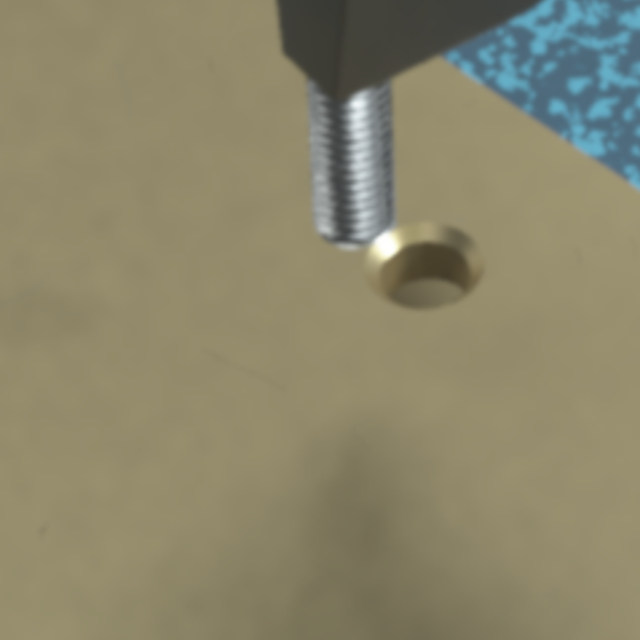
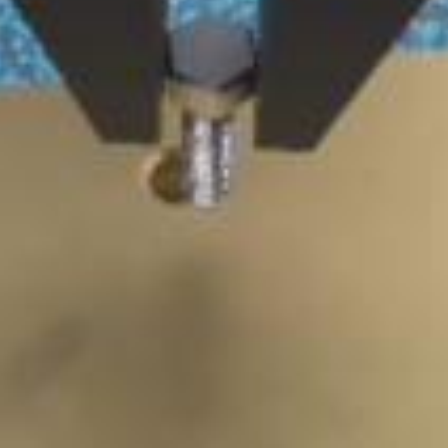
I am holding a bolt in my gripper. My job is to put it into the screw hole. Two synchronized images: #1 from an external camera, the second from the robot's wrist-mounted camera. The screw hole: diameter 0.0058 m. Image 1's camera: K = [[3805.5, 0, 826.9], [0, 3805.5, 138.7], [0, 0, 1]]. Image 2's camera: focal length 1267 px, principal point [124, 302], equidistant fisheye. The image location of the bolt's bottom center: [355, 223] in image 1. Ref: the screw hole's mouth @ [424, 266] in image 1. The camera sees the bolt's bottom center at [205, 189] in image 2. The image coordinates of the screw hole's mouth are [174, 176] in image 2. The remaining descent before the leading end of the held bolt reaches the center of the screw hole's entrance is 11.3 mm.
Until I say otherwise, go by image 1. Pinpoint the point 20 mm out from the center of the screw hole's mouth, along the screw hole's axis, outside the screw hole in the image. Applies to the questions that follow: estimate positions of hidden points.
[408, 37]

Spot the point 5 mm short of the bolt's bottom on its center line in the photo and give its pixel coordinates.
[352, 162]

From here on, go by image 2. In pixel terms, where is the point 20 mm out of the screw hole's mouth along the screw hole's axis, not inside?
[176, 86]

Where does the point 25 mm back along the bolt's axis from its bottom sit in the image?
[211, 49]

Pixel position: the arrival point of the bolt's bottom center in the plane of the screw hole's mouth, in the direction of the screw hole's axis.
[202, 234]

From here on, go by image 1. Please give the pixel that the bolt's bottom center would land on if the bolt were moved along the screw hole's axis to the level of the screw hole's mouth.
[366, 349]

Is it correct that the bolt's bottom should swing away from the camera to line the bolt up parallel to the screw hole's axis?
yes

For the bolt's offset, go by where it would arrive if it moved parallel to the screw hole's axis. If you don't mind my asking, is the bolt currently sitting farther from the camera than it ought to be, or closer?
closer

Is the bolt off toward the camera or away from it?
toward

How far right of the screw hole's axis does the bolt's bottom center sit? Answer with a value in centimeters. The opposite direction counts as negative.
-0.40

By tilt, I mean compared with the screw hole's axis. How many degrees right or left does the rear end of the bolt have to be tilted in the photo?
2° left.

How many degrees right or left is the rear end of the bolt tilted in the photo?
2° right.
